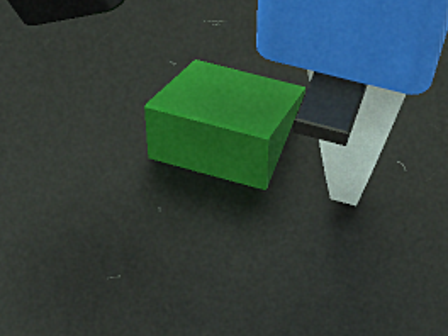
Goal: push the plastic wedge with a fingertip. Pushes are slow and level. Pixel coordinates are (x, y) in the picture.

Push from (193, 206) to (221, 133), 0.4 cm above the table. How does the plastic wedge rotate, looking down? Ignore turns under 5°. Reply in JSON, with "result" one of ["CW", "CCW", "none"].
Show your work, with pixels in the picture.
In the picture, it goes mostly up.
The center of mass is at (223, 120). Projected to the push's height, it's at (223, 130).
The push's line passes through the center of mass.
Pushing up, through the center of mass, slides it with almost no turn.
Answer: {"result": "none"}
